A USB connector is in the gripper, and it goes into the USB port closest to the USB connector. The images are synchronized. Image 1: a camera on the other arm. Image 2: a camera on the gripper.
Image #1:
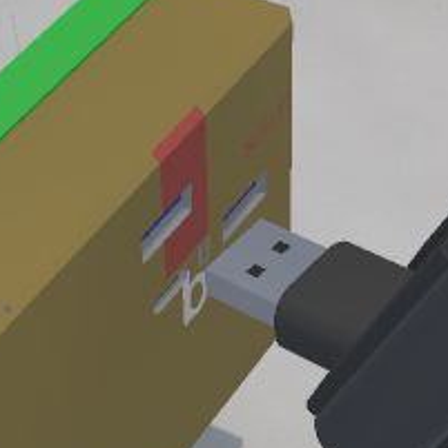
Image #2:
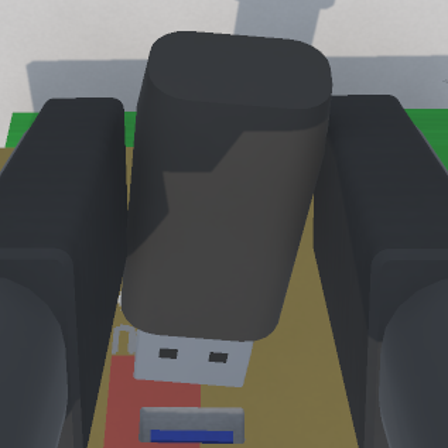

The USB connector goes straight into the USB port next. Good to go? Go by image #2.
Not yet. Tilt the USB connector's back end 6.9 degrees to the left and 2.5 degrees further from the camera, pivoting on its tip. Shift the USB connector 1.4 mm nearer to the camera. Then push it straight in.
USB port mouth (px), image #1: (167,223)
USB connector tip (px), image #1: (232,255)
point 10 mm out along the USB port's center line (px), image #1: (234,249)
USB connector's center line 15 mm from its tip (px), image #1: (330,301)
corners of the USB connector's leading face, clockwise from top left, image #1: (203,268), (260,216), (261,242), (205,294)
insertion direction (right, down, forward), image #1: [-0.84, -0.32, 0.44]
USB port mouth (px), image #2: (191,424)
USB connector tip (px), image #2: (188,366)
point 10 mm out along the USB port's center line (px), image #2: (189,375)
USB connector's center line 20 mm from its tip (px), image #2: (208,253)
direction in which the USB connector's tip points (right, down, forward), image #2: [-0.06, 0.71, 0.70]
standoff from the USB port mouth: 9.6 mm
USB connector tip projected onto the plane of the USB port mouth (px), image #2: (190,414)
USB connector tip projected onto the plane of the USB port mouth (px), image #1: (168,230)
